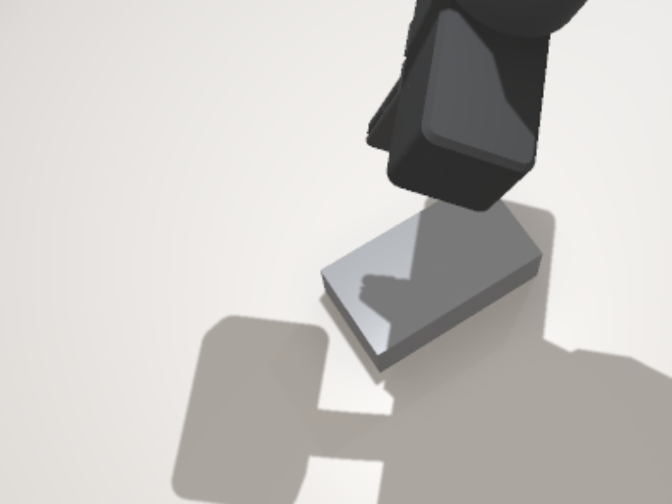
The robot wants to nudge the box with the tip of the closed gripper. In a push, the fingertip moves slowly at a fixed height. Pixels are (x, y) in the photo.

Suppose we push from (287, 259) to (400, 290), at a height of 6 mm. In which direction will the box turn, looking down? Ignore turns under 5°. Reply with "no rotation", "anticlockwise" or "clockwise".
anticlockwise
